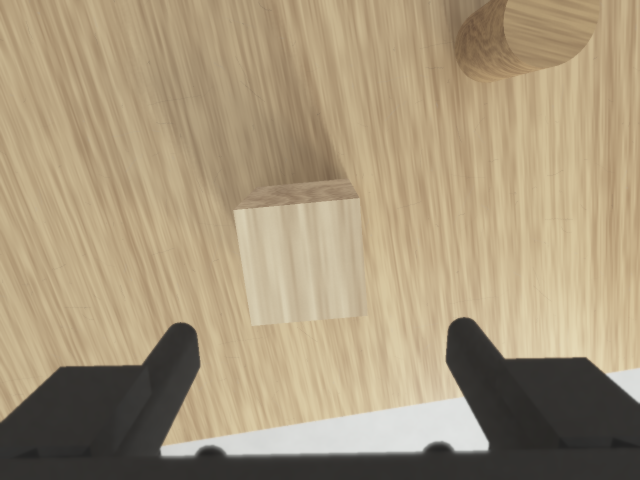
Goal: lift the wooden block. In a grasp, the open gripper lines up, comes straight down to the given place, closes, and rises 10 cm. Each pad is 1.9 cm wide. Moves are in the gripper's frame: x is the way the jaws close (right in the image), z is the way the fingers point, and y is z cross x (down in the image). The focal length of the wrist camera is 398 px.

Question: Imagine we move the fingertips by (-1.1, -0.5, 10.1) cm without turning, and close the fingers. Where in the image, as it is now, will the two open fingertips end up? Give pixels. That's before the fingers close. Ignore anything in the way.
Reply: (232, 242) and (370, 239)

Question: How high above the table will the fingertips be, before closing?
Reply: 4.8 cm

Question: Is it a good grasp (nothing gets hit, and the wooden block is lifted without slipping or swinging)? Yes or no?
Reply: Yes

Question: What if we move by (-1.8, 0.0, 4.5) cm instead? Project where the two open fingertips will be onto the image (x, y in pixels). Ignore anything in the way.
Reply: (186, 290) and (368, 287)

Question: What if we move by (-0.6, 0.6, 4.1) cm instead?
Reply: (215, 306) and (398, 303)

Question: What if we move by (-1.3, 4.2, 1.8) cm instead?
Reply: (190, 419) and (388, 416)
